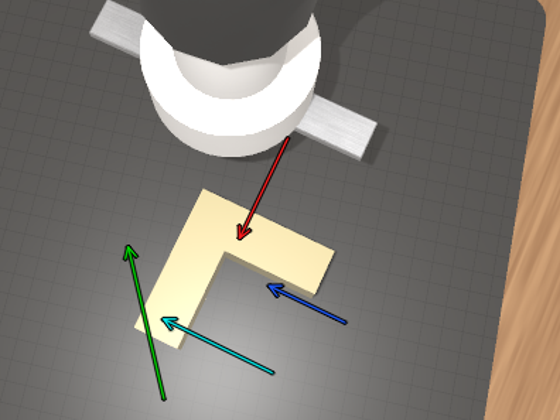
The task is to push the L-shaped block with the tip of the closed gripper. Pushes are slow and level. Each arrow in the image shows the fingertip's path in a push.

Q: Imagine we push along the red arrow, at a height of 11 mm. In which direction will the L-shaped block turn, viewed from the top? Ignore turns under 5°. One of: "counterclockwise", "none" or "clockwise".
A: none
